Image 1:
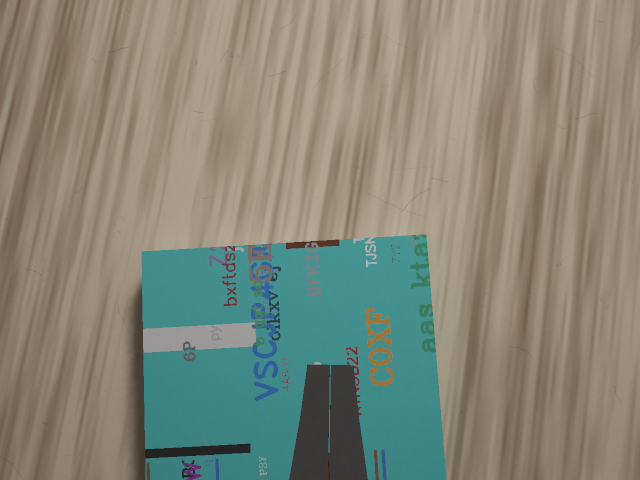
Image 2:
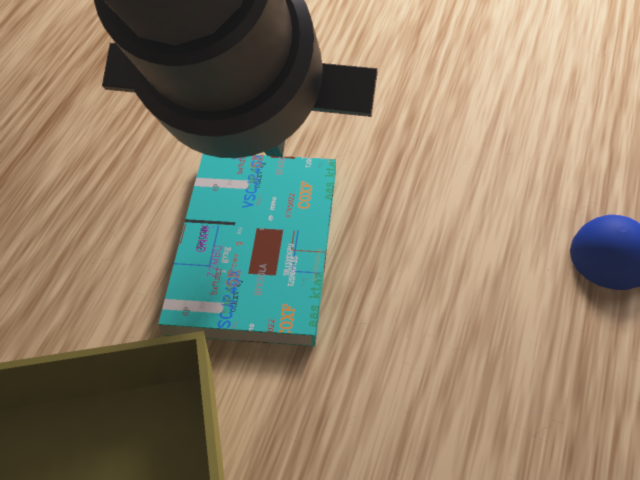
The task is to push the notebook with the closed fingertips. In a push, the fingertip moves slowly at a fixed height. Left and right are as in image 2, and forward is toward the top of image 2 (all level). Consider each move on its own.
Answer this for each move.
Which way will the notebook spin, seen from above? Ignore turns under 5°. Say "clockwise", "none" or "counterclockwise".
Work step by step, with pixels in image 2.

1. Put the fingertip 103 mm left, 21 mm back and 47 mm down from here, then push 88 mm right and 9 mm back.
Center of mass: (254, 241)
Path: (107, 230) to (253, 239)
The line of the push goes through the center of mass.
That leaves almost no lever to turn it.
Answer: none

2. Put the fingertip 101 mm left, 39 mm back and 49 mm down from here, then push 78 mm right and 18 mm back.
Center of mass: (254, 241)
Path: (107, 256) to (237, 280)
Looking along the push, its line passes 29 mm right of the center of mass.
Pushing on the right turns it counterclockwise.
Answer: counterclockwise

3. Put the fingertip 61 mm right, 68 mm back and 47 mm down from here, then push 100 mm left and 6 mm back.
Center of mass: (254, 241)
Path: (386, 292) to (207, 303)
Looking along the push, its line passes 43 mm left of the center of mass.
Pushing on the left turns it clockwise.
Answer: clockwise
